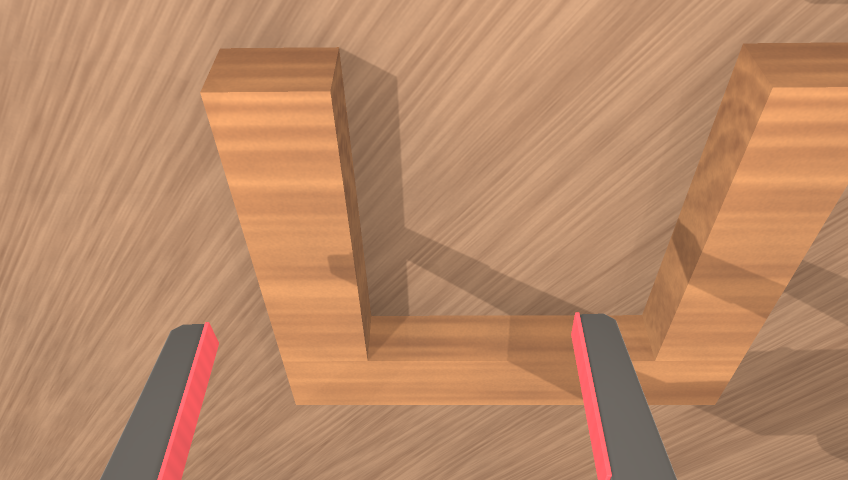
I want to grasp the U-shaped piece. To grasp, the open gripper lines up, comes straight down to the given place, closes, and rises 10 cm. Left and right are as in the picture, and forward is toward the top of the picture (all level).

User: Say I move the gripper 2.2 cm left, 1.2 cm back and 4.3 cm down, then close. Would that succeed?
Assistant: Yes.

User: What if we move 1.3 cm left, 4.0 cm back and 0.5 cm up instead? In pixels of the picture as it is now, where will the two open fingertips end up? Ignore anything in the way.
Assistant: (196, 447) and (494, 442)

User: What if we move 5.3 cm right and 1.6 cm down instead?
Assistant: (475, 275) and (811, 265)

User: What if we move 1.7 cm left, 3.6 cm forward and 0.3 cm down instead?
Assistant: (60, 188) and (497, 173)

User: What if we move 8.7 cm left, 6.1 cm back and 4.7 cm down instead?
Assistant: (21, 322) and (239, 317)

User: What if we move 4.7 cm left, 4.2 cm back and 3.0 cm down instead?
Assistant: (108, 333) and (360, 327)

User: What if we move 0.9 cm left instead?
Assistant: (172, 332) and (529, 323)
